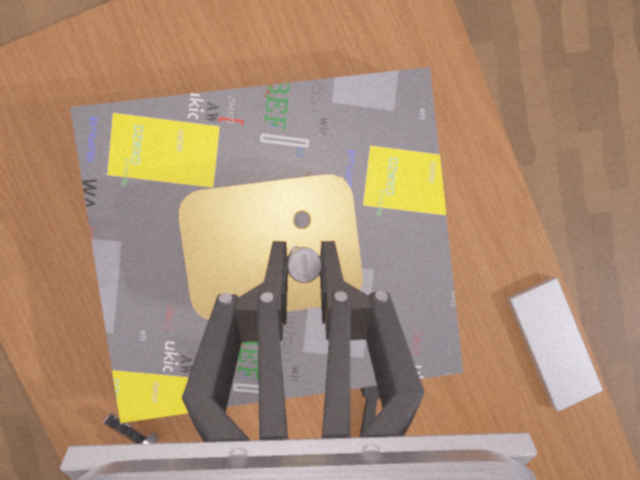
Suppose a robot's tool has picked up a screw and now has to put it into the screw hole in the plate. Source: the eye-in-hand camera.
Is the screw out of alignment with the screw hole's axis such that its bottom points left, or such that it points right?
Left
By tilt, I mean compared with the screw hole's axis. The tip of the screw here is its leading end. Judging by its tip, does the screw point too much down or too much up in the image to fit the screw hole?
up
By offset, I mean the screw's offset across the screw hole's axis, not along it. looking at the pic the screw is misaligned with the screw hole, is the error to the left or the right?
to the left
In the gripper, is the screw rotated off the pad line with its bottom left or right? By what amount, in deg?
Left, 7°
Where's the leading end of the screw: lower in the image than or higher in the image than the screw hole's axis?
Lower
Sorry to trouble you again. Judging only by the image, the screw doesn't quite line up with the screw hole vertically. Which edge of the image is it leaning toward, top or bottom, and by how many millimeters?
Bottom, 17.0 mm
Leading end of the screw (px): (296, 253)
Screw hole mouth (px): (301, 219)
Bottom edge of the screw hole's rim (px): (301, 228)
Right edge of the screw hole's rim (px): (310, 219)
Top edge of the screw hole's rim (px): (301, 211)
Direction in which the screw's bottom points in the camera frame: [-0.17, -0.12, 0.98]
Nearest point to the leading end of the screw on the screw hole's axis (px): (301, 219)
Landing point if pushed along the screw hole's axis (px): (296, 252)
